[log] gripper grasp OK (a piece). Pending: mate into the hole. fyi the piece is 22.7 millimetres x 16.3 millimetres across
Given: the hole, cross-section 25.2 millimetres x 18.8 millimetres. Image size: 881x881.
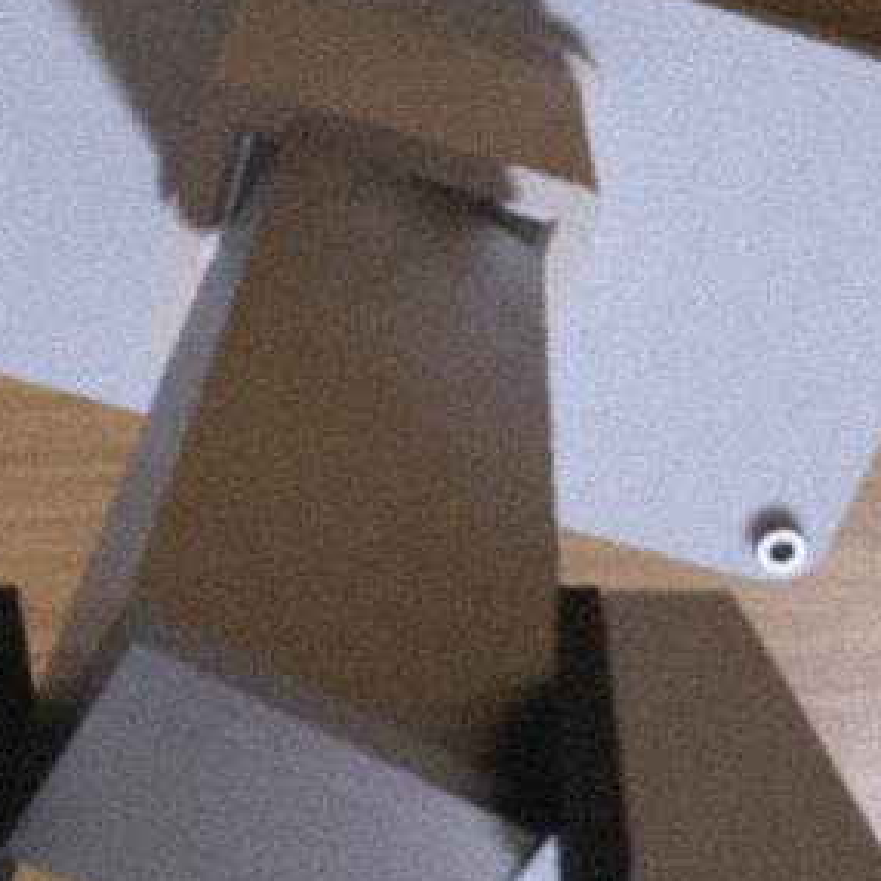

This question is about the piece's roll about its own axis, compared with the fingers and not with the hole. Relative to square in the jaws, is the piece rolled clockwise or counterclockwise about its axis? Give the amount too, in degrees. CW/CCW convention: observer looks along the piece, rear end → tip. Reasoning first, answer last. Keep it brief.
Across its tip, its midline runs from [263, 197] to [479, 319]
Square in the fingers, that would run from [248, 258] to [498, 260]
So it's rolled about 31° clockwise
Answer: 31° clockwise
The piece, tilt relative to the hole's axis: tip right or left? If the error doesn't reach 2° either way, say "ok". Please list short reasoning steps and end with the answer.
Tip at [373, 259]
50 mm back along its center line: [310, 606]
If it were straight, that would be at [328, 620]
The difference has a component of 19.4 px left
At about 17.88 px/mm, that's 19.4 / 17.88 = 1.1 mm
Its rear end leans asin(1.1 / 50) = 1° that way, so its tip points right
Answer: ok
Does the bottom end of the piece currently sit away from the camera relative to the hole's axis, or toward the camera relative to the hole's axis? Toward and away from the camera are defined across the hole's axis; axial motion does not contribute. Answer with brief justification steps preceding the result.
Tip at [373, 259], hole at [365, 281]
Gap along the axis ≈ 1.8 mm
Pushed straight in, it lands at [374, 250]
Its miss has a component of 32.2 px toward the camera
Scale that way ≈ 10.99 px/mm
Offset = 32.2 / 10.99 = 2.9 mm
Answer: toward
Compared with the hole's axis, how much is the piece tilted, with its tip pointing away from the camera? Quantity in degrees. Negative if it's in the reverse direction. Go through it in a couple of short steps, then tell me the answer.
If it were straight, the piece would be seen about 24° from end-on
It's seen about 23° from end-on
Its rear end leans 24 - 23 = 1° toward the camera, so its tip points away from the camera
Answer: +1
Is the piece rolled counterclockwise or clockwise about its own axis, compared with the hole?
clockwise
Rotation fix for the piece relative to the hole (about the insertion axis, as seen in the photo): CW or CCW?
CCW
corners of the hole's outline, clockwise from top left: [245, 135], [544, 225], [474, 416], [191, 336]
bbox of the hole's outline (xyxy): [191, 135, 544, 416]
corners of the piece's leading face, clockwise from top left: [305, 126], [524, 253], [436, 383], [222, 266]
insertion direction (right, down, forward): [0.00, -0.48, 0.88]
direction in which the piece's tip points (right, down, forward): [0.02, -0.46, 0.89]
